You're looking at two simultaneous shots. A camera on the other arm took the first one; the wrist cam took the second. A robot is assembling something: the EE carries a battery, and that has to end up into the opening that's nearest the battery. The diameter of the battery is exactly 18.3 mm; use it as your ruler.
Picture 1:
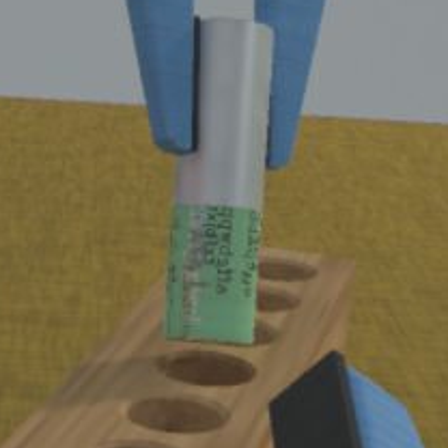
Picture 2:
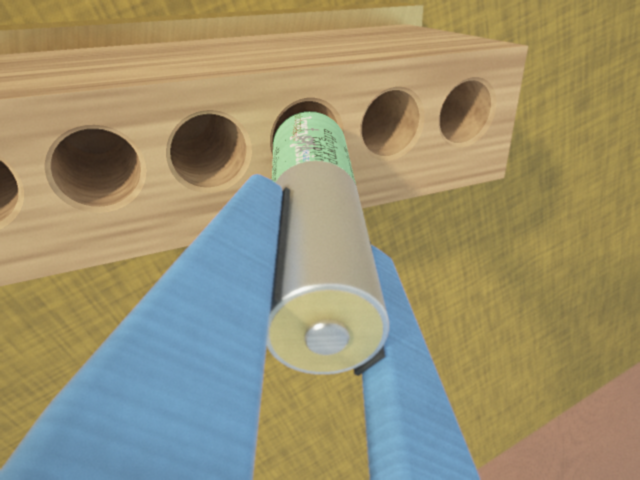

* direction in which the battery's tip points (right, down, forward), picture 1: [-0.08, 1.00, -0.06]
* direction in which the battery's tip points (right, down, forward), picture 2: [-0.05, -0.57, 0.82]
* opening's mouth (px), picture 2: [307, 138]
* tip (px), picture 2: [309, 146]
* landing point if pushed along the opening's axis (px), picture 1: [205, 365]
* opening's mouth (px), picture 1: [205, 367]
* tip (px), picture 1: [207, 342]

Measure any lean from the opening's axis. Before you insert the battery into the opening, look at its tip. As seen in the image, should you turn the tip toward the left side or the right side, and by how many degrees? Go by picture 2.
The left side, 20 degrees

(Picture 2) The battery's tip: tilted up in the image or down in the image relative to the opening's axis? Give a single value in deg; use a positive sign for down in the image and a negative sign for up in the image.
-6
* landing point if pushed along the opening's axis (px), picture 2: [302, 140]
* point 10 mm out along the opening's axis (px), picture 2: [323, 149]
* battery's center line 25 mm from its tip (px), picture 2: [314, 195]
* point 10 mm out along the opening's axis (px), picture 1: [210, 321]
